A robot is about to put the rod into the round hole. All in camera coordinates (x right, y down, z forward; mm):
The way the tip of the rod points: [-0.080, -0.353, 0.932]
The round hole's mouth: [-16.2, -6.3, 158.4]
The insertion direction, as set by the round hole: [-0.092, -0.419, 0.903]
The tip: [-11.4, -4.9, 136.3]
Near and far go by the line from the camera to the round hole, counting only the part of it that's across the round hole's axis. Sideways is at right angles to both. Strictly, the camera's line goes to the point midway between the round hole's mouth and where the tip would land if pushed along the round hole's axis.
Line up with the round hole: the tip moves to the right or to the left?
Left
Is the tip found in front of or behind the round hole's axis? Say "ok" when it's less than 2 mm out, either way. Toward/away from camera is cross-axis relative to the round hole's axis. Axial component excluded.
In front
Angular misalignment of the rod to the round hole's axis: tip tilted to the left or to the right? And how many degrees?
Right, 1°
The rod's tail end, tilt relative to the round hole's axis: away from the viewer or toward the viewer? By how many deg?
Toward, 4°
